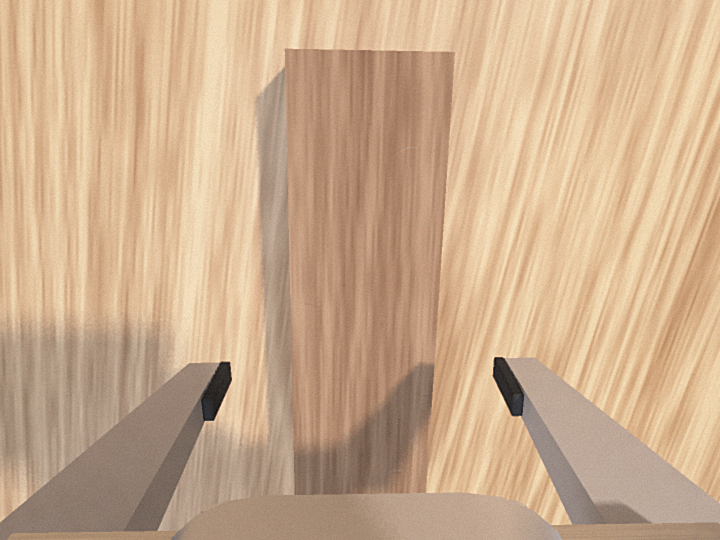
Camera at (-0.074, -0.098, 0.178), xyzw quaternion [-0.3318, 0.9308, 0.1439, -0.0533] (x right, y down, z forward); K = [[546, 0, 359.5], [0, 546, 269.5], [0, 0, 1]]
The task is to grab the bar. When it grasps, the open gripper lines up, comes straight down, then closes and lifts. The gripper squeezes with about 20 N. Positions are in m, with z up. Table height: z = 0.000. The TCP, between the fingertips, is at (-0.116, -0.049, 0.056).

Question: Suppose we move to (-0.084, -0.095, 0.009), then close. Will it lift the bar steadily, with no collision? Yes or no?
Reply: Yes
